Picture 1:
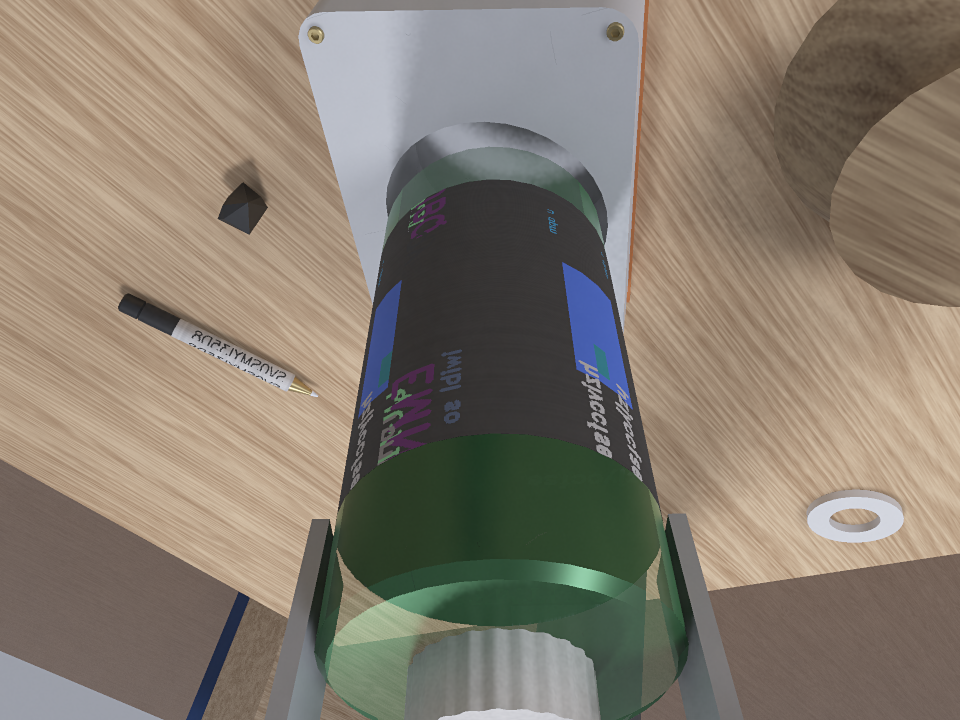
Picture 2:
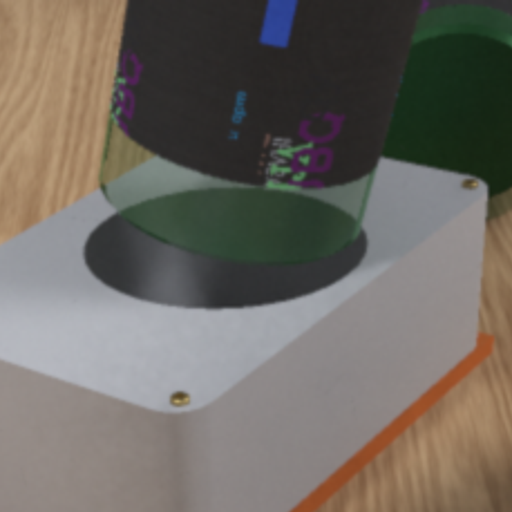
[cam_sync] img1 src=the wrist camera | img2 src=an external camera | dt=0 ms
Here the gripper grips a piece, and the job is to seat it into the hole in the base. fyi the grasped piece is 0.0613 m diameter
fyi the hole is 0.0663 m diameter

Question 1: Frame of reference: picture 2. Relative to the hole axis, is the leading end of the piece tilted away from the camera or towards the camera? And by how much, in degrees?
Away, 1 degree
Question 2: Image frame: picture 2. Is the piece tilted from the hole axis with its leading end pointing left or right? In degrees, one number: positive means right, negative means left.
-13
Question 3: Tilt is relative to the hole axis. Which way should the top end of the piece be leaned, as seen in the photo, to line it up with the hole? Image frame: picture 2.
Left
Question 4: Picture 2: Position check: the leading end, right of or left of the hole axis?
Right
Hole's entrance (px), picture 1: (494, 221)
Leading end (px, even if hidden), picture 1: (492, 242)
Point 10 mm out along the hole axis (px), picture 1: (488, 243)
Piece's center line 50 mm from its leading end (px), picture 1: (495, 359)
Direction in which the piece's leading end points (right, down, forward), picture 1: [0.00, -0.67, 0.74]
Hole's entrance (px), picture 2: (224, 243)
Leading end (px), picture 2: (228, 205)
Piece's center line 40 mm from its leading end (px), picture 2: (265, 36)
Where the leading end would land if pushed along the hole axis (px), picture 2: (229, 244)
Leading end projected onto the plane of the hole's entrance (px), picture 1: (498, 221)
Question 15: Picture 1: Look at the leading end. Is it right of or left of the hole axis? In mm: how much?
Right, 1.0 mm
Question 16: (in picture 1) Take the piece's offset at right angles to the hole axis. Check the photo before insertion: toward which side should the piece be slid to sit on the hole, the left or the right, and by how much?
The left, 1.0 mm
